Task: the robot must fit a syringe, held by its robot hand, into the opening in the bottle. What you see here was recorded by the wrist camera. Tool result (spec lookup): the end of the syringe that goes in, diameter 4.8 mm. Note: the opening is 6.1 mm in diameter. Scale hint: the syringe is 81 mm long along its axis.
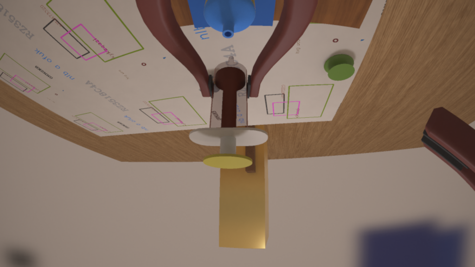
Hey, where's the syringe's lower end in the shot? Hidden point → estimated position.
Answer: (231, 57)
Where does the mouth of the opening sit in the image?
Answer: (228, 34)
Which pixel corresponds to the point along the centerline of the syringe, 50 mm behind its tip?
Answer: (229, 115)
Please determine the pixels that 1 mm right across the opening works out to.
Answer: 1.2
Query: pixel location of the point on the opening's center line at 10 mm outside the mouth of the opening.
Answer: (227, 42)
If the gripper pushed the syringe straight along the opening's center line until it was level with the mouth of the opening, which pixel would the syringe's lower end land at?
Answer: (232, 33)
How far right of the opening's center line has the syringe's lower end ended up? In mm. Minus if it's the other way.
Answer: 3.5
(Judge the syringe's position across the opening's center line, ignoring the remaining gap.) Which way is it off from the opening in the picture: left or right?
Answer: Right
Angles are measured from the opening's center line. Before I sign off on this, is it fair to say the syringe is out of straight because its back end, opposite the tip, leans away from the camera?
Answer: No
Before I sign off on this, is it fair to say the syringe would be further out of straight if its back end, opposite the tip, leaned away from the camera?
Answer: No
